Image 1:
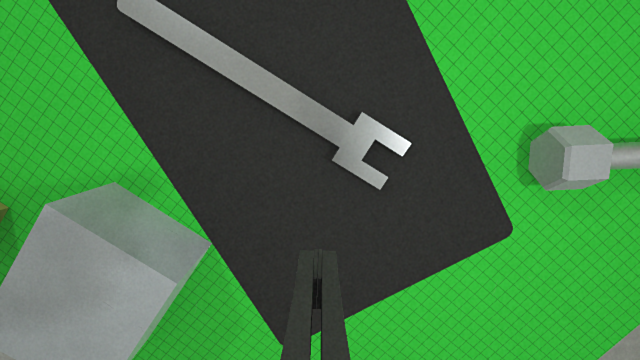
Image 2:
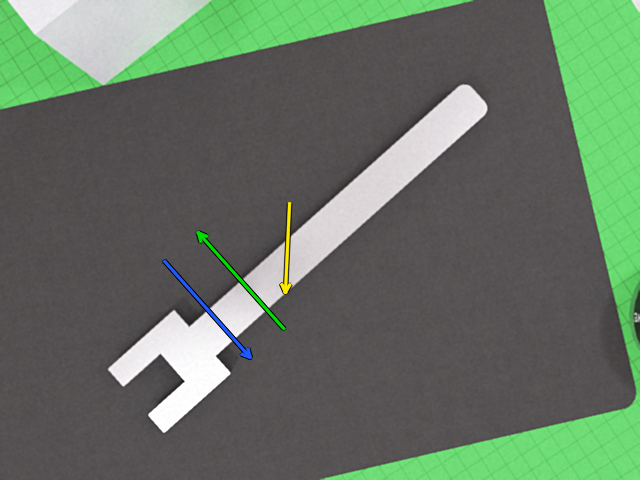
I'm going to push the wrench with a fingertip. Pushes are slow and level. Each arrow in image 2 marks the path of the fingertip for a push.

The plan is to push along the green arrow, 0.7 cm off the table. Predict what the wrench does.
It slides, and turns clockwise by about 30° (seen from above).
